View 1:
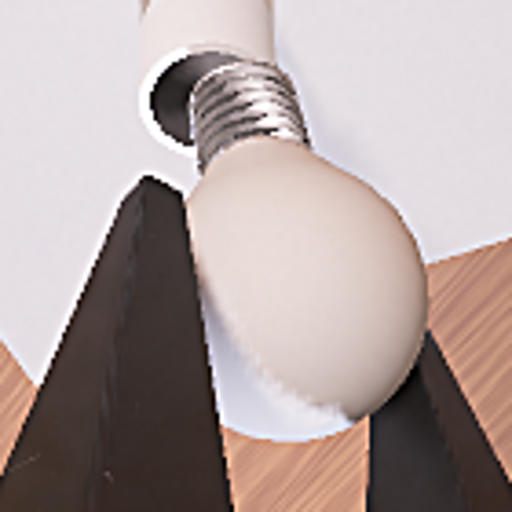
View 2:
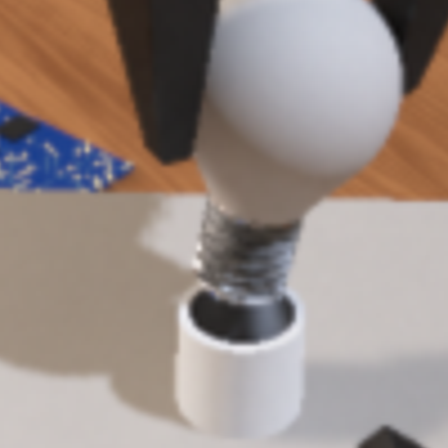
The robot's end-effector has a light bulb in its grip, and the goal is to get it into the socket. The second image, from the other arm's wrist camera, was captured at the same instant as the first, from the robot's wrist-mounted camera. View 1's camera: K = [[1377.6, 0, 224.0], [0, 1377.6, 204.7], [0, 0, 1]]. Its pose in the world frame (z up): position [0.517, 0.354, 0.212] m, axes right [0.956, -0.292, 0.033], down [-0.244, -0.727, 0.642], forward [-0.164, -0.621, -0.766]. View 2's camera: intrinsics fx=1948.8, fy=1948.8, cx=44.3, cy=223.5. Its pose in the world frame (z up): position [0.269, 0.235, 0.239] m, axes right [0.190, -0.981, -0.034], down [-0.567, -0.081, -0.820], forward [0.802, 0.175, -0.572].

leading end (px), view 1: (241, 99)
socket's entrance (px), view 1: (210, 102)
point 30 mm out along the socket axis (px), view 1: (216, 261)
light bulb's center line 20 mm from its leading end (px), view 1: (268, 218)
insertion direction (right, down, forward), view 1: [-0.03, -0.64, 0.77]
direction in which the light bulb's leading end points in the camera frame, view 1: [-0.15, -0.73, 0.66]
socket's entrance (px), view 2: (241, 311)
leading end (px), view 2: (239, 278)
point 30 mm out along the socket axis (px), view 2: (247, 132)
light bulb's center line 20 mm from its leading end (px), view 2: (267, 160)
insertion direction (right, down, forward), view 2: [0.03, 0.82, 0.57]
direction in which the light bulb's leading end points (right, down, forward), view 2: [-0.14, 0.83, 0.53]
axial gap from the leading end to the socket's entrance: 2.5 mm
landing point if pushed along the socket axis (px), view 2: (238, 292)
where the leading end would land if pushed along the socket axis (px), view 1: (240, 87)

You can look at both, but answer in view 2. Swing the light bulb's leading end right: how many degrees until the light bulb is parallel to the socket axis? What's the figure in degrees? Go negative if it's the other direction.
10

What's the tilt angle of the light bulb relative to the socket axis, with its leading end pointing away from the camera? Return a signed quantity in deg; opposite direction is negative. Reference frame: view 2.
-3

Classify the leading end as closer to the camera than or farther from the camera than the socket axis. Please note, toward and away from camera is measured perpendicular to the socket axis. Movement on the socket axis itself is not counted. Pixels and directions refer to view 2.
farther

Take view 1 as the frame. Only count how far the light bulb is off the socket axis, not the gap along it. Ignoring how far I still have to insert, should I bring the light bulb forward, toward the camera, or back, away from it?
I should bring it back.

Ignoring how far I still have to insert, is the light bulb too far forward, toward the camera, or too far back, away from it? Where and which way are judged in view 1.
It's too far forward.

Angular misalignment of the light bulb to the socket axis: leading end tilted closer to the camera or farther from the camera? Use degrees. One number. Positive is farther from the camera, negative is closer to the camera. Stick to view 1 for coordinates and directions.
-8

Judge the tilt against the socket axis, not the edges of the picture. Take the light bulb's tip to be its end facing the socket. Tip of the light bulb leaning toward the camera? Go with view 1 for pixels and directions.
Yes

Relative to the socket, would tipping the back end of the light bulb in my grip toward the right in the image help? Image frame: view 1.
No

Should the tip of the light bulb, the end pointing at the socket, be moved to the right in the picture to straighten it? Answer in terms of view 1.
Yes
